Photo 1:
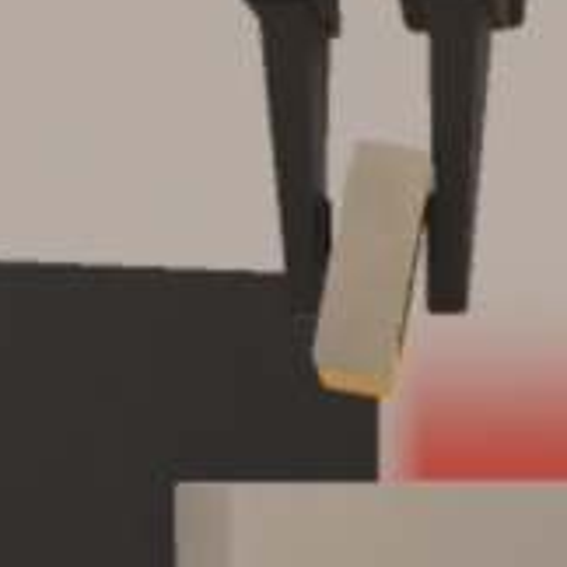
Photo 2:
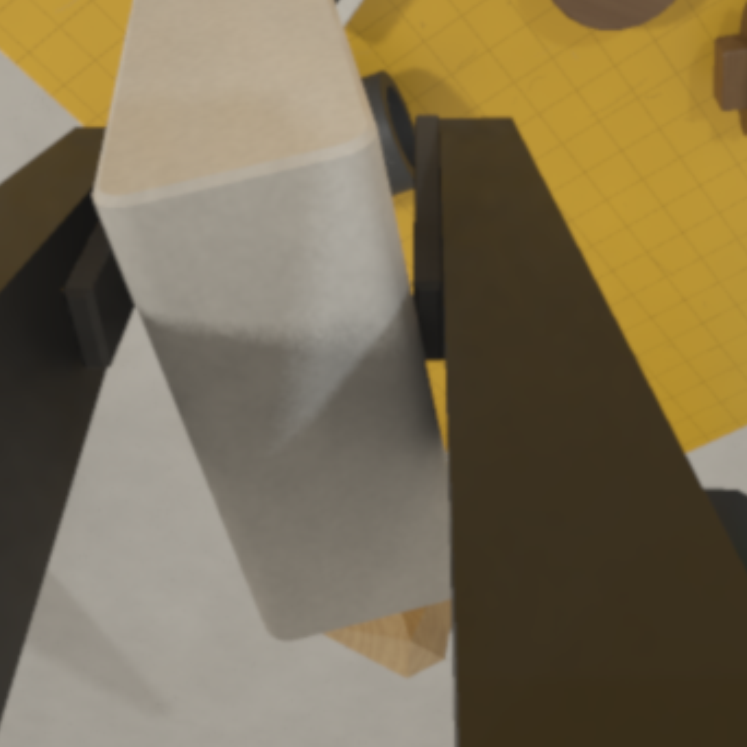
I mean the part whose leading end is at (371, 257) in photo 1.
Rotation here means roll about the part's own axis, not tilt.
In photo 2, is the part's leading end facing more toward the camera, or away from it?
Away
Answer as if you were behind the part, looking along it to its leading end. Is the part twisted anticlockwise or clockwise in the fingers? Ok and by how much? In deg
Anticlockwise, 11°
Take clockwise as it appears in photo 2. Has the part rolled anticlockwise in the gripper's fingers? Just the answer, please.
Yes
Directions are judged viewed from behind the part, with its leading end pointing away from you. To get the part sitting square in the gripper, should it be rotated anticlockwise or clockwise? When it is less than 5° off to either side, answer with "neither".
Clockwise
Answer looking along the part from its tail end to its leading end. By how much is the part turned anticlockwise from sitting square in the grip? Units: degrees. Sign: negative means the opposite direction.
11
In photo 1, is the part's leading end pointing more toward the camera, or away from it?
Toward
